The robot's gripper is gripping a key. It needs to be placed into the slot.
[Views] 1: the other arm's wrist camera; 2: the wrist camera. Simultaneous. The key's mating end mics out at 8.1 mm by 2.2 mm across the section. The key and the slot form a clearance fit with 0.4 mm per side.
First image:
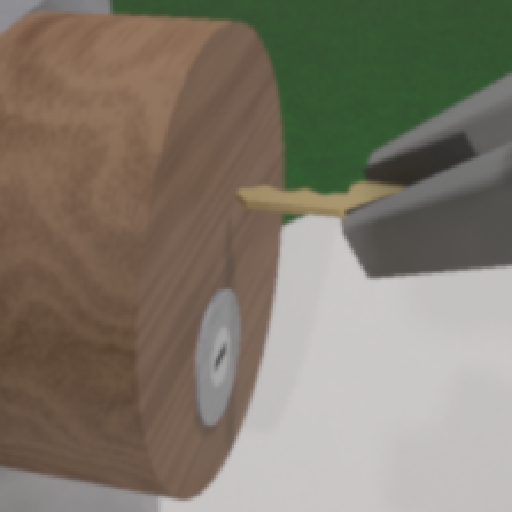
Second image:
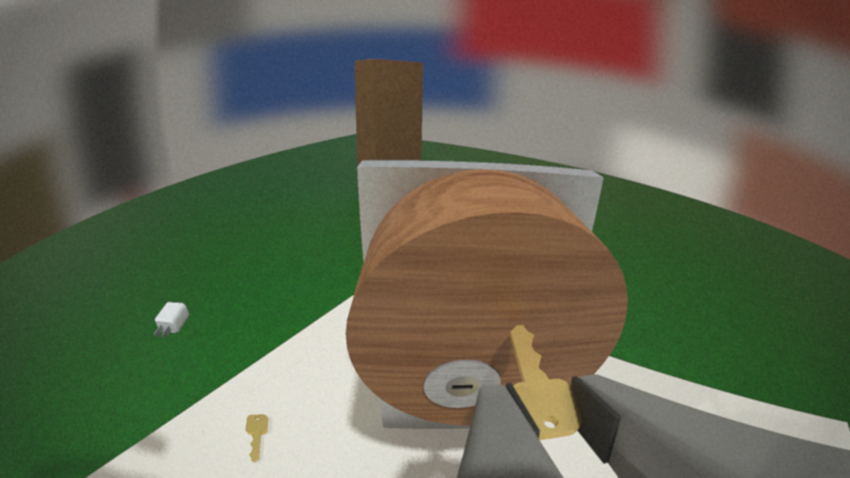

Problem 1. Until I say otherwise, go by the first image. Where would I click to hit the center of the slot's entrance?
(220,356)
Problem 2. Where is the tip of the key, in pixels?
(238,194)
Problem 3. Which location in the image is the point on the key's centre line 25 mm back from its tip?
(342,205)
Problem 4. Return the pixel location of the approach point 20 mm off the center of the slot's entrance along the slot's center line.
(302,368)
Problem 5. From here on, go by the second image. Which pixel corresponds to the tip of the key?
(519,327)
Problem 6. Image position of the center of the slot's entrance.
(462,386)
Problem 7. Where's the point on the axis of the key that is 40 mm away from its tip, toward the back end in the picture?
(549,422)
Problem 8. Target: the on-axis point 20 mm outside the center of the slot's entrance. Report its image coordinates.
(466,427)
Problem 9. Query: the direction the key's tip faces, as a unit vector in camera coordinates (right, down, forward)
[0.00, -0.45, 0.89]
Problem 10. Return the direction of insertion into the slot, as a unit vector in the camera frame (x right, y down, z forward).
[0.00, -0.45, 0.89]
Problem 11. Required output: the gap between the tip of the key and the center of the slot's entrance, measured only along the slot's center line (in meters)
0.0012 m
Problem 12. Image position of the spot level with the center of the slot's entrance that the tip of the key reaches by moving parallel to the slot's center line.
(518,325)
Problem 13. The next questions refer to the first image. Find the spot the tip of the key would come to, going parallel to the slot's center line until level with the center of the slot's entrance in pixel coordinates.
(233,193)
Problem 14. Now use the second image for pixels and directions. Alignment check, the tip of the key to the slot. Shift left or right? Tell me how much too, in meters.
left, 0.0257 m
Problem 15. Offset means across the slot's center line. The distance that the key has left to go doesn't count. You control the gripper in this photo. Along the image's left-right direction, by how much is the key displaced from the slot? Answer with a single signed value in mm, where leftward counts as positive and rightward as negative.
-25.7 mm
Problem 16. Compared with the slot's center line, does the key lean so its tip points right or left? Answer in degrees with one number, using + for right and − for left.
0.0
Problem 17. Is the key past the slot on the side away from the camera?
No
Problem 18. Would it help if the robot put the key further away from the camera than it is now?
Yes
